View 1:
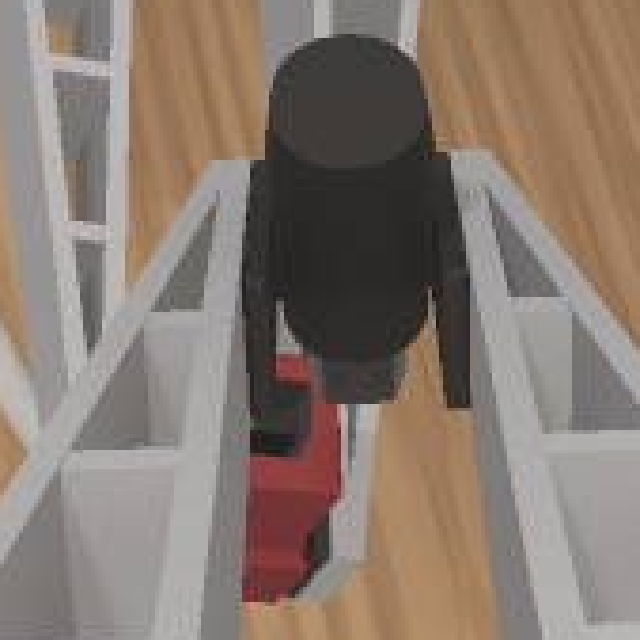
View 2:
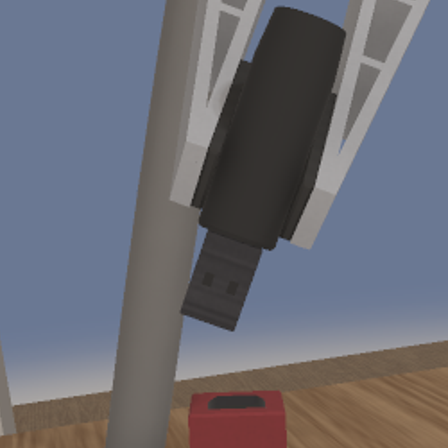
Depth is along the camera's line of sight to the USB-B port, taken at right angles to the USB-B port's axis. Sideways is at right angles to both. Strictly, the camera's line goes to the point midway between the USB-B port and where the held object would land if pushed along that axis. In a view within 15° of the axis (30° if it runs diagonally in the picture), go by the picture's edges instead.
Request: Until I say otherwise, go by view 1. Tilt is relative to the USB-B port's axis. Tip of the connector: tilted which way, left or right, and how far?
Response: 16° to the right

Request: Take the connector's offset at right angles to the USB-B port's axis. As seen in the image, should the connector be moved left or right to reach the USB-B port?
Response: Left

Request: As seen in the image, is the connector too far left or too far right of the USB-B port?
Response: Too far right

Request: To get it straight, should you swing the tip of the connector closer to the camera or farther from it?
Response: closer

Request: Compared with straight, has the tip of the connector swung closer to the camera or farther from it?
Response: farther

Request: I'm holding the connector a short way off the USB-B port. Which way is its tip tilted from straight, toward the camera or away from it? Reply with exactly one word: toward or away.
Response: away
